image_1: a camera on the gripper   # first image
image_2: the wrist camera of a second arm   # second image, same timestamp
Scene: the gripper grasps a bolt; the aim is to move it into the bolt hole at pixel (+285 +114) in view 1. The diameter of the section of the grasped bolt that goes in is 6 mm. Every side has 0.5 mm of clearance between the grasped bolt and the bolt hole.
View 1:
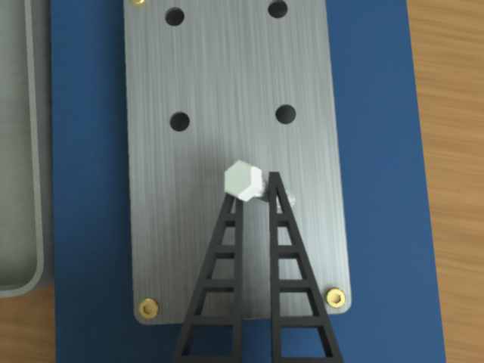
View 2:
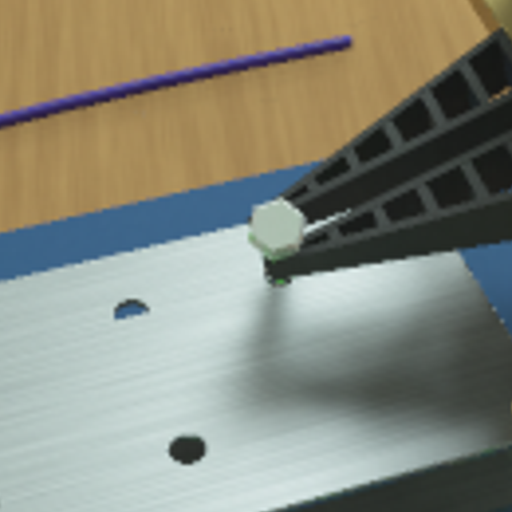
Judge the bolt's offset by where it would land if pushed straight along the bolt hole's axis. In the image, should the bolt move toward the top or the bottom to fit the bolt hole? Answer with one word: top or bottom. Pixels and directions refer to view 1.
top

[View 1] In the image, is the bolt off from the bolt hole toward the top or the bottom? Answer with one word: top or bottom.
bottom

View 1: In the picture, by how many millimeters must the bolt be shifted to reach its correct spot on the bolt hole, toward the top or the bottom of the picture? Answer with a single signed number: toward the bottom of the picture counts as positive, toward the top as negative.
-29.7 mm

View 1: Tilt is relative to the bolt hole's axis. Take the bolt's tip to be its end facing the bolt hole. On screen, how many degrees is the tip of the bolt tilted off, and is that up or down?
9°, down

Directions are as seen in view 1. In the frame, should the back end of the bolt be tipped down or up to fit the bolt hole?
down

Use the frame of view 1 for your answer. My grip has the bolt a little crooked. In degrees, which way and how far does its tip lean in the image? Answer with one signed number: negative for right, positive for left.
-28°

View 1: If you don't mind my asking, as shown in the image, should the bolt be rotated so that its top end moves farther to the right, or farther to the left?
Its top end should move 28° farther to the right.

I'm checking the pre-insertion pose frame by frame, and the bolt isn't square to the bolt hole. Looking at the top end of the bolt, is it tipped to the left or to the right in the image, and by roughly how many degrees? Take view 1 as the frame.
To the left, about 28°
